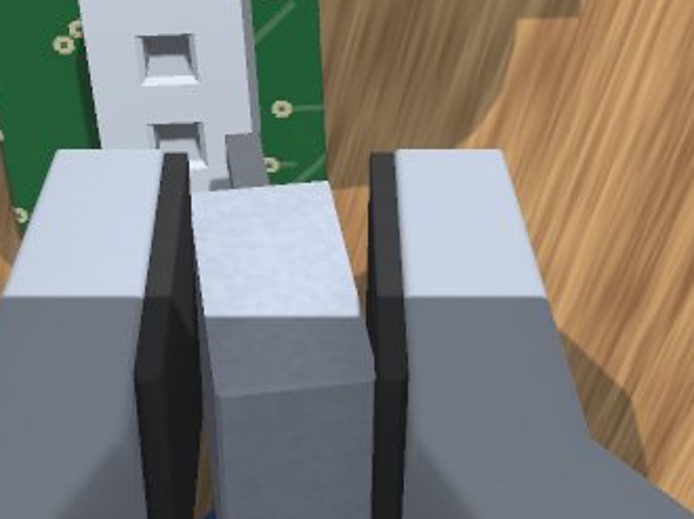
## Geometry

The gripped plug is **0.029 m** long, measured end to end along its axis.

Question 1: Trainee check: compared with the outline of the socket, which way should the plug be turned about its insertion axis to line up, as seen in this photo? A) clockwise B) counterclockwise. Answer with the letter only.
B
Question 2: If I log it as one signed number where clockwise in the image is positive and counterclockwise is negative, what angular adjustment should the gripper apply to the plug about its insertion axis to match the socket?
-2.5°
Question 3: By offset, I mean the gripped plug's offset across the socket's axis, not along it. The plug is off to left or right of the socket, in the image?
Right
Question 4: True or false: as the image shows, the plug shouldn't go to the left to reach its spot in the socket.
False
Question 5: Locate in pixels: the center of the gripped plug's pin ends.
(244, 191)
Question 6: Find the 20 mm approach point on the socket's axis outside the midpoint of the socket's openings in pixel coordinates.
(152, 273)
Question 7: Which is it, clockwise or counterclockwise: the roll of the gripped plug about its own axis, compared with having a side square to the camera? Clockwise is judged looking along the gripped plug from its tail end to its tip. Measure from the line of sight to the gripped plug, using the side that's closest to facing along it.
Clockwise
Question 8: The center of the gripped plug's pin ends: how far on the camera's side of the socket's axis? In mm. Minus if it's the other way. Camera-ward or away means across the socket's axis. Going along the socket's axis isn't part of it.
-1
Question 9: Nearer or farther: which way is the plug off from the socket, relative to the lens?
Farther
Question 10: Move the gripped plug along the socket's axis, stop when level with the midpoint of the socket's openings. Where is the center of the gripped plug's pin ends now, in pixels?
(247, 124)
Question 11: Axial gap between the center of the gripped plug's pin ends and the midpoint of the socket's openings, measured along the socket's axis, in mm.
9 mm
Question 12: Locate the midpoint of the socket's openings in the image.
(172, 104)
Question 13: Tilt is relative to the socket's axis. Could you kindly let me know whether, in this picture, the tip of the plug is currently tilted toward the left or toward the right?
The tip is tilted toward the left.
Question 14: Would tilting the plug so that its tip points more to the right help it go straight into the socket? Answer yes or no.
yes
